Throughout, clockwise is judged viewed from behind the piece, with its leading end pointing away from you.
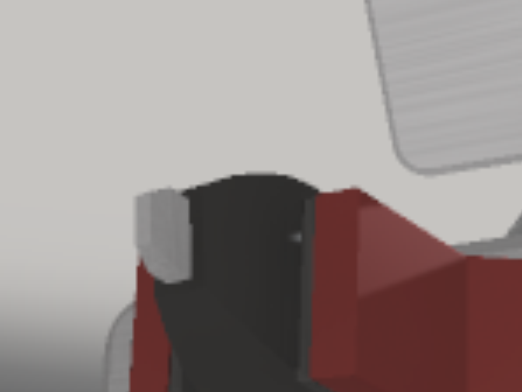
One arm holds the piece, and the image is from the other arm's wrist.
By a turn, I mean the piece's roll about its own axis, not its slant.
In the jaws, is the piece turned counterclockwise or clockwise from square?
clockwise
